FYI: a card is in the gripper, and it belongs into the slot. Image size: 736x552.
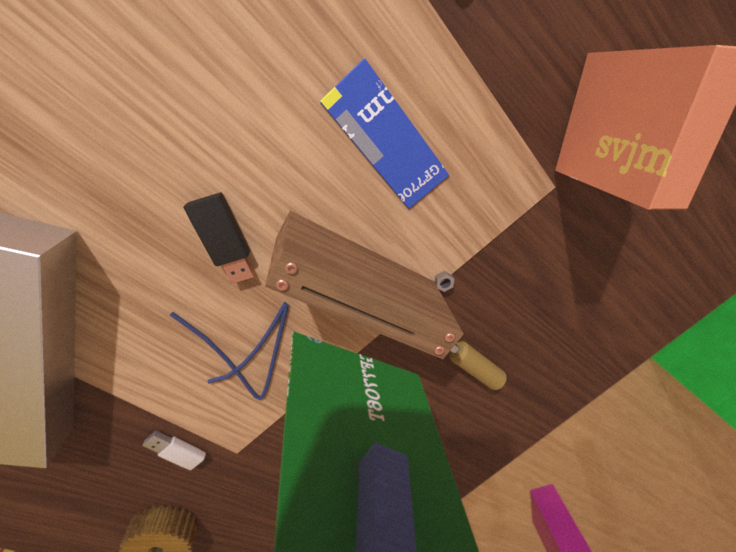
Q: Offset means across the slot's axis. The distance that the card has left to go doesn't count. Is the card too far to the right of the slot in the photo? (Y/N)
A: N

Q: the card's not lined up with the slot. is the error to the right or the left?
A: to the left

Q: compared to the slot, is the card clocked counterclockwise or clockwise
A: counterclockwise

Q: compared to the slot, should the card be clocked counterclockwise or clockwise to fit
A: clockwise

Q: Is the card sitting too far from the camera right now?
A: Yes

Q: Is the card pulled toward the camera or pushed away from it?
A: pushed

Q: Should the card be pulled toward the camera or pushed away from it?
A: pulled
